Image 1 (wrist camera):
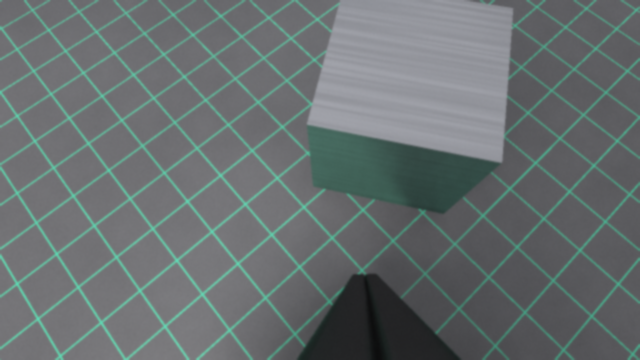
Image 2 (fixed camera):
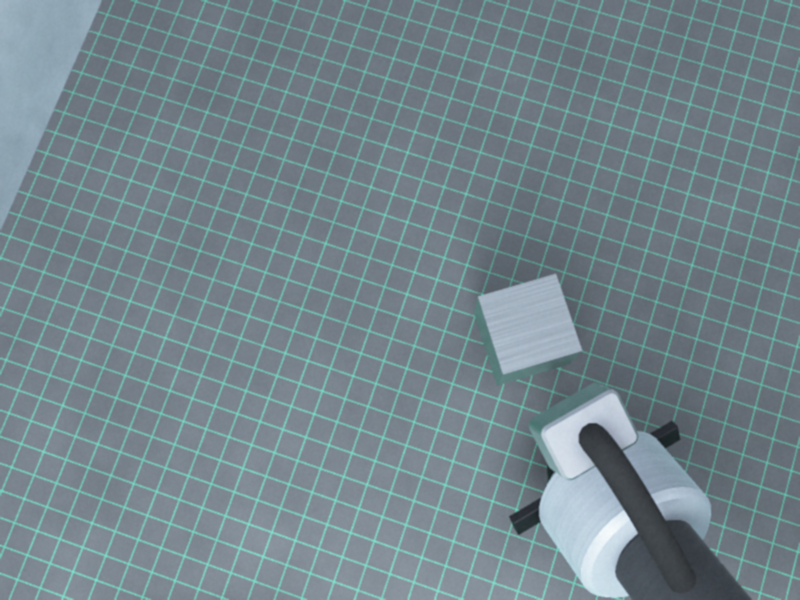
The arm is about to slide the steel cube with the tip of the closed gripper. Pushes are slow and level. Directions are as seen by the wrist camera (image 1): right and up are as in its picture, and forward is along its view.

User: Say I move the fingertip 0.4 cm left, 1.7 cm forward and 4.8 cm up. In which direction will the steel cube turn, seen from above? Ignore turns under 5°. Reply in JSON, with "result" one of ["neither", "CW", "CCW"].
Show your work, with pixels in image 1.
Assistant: The push goes from (364, 281) to (345, 130).
In image 1, it goes mostly up.
The center of mass is at (399, 109). Projected to the push's height, it's at (393, 125).
The push's line passes left of the center of mass.
Pushing up, left of the center of mass, turns it clockwise.
Answer: {"result": "CW"}

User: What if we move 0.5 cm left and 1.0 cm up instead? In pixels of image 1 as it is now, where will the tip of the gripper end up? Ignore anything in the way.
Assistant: (348, 248)

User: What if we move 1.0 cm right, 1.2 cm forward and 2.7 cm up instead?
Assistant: (389, 189)

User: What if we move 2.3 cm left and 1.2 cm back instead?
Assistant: (281, 293)
